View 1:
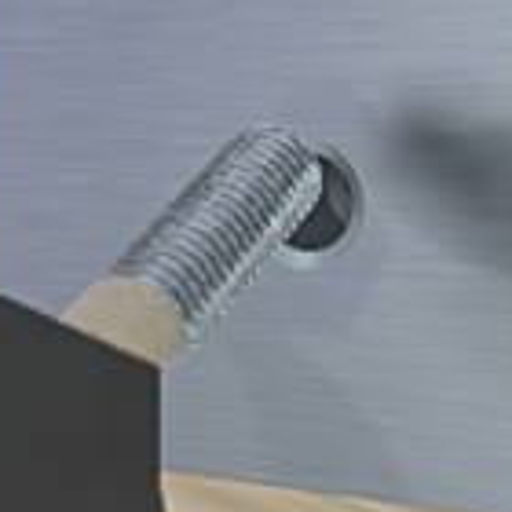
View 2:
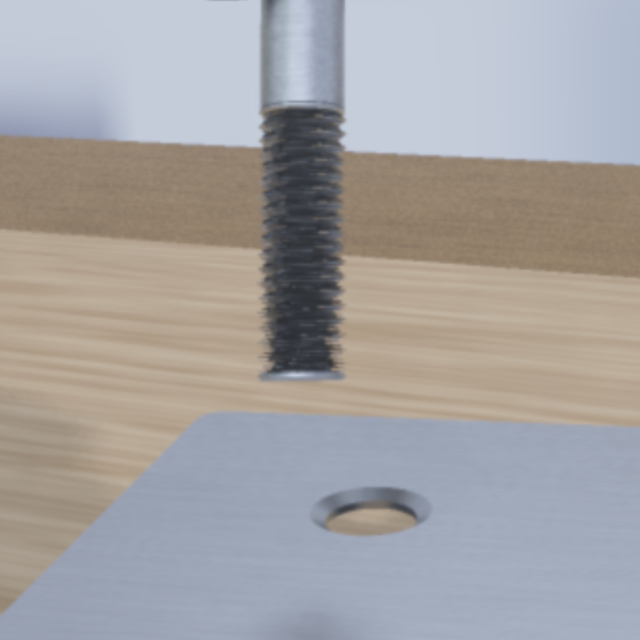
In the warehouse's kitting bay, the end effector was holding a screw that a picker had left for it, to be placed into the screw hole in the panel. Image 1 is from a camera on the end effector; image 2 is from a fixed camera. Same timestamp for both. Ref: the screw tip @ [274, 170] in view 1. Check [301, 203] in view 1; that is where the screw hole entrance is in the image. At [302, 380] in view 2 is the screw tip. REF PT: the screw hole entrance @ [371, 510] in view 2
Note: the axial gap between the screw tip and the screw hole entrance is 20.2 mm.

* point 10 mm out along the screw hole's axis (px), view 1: [262, 214]
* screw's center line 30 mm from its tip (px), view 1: [157, 300]
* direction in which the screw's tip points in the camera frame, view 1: [0.51, -0.48, 0.71]
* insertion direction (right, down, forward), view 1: [0.61, -0.17, 0.78]
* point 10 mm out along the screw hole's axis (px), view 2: [368, 439]
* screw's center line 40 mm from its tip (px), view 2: [302, 81]
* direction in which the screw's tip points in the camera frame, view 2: [0.02, 0.98, -0.21]
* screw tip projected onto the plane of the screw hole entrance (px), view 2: [307, 527]
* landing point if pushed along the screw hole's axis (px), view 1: [353, 150]
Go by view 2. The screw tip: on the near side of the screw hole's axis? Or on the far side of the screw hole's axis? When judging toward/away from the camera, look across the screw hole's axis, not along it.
near side
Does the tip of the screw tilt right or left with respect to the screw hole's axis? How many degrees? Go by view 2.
left, 2 degrees
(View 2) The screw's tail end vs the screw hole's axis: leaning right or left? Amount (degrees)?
right, 2 degrees
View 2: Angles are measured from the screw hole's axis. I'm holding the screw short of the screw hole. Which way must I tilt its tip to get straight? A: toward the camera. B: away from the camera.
B
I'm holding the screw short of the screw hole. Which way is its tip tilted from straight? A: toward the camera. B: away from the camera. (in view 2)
A
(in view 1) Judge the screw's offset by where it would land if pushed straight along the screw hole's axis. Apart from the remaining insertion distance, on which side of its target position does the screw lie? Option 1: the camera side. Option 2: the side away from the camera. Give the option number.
1
